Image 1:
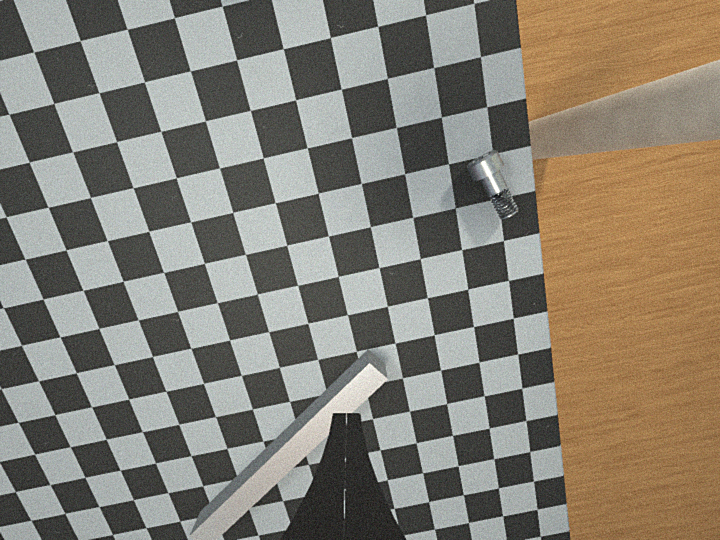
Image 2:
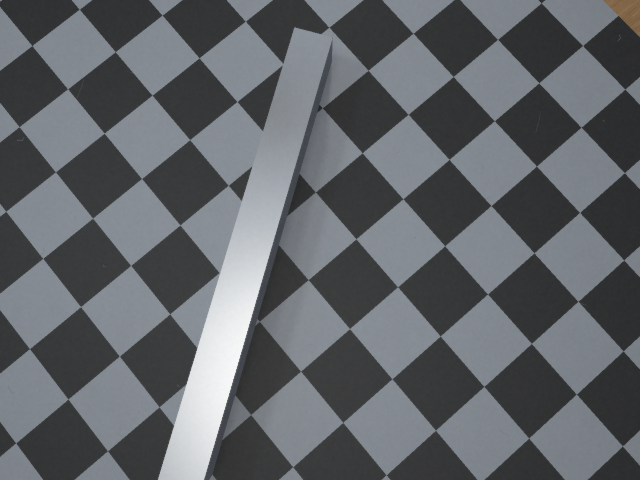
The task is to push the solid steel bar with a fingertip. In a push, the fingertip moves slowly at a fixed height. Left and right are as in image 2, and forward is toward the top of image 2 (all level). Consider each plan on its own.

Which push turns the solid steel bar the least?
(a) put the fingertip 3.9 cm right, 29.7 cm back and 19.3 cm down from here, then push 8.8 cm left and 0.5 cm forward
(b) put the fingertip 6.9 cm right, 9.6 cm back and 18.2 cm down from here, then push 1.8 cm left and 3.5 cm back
(b)

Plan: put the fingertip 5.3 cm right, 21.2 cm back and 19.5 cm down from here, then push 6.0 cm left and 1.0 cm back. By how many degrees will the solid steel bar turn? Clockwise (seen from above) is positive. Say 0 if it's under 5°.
16

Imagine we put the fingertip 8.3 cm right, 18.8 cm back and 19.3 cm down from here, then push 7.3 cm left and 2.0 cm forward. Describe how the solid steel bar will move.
It slides, and turns counterclockwise by about 15° (seen from above).
